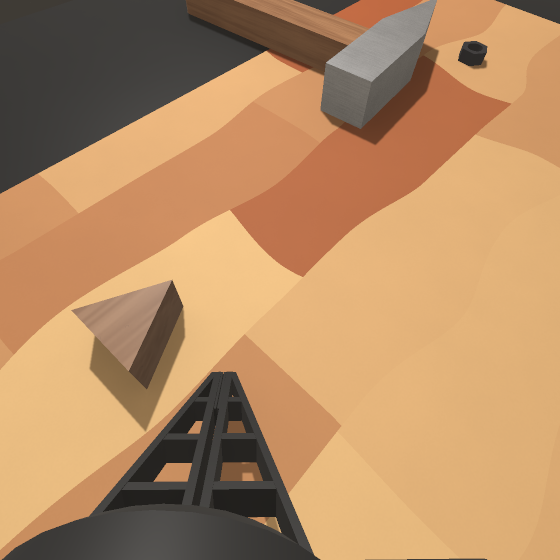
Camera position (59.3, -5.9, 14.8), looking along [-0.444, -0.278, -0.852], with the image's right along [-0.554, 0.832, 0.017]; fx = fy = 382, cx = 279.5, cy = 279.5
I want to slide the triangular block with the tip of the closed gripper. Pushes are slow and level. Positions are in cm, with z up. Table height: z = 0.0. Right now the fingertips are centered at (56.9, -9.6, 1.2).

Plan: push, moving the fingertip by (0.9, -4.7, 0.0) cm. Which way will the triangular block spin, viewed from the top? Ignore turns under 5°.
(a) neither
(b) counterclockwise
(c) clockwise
c

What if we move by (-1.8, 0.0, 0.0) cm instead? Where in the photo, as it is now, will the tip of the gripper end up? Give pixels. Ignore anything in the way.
(253, 341)
